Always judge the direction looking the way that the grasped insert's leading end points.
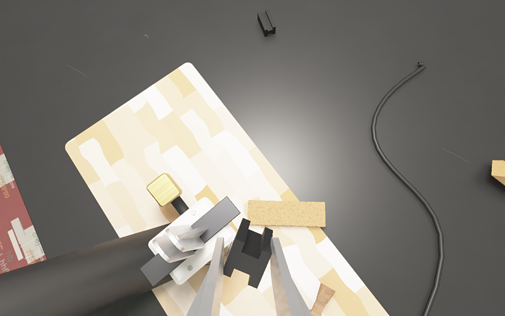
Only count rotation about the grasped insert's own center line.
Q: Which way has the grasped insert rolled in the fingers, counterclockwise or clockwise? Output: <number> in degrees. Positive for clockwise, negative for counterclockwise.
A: +21
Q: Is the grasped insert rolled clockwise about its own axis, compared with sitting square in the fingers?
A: yes
